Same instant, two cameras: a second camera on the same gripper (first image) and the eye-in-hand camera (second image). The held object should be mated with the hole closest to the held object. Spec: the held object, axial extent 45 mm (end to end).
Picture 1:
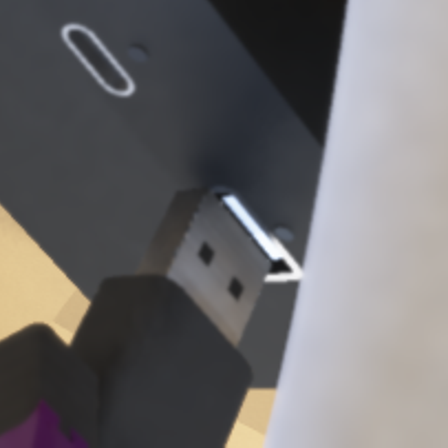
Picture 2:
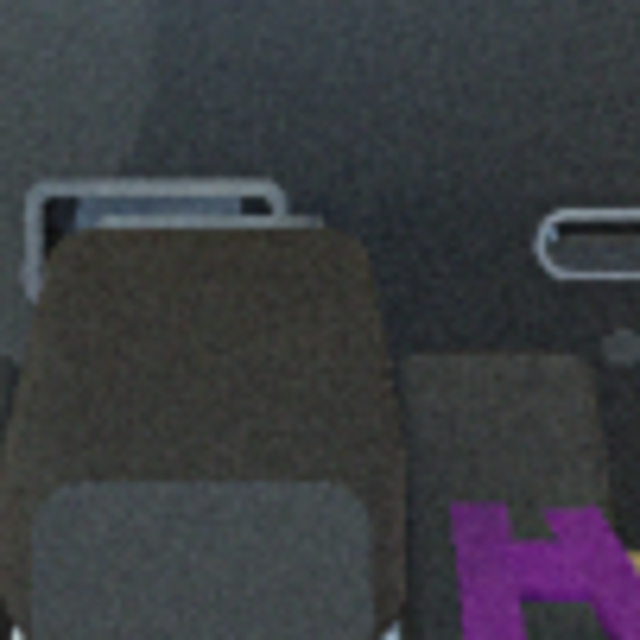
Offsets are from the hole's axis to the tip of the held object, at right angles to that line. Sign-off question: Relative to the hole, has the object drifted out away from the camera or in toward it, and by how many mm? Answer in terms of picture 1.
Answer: In toward the camera, 2 mm
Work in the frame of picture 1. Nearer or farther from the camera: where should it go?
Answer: farther
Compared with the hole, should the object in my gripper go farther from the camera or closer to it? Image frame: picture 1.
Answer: It should go farther from the camera.
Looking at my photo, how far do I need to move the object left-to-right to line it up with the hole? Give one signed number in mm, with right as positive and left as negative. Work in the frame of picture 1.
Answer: +2 mm
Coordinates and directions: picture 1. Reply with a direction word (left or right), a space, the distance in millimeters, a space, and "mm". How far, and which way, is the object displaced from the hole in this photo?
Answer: left 2 mm
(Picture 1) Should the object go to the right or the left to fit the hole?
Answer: It should go to the right.
